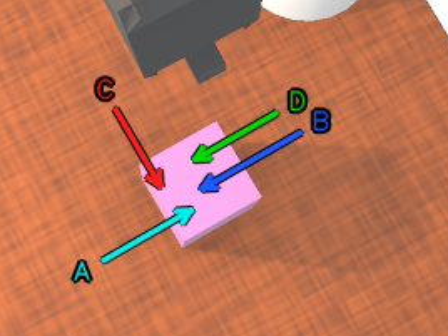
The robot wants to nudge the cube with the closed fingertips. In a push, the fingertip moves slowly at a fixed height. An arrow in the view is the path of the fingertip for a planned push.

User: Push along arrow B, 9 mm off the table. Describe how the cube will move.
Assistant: It slides along with almost no turn.
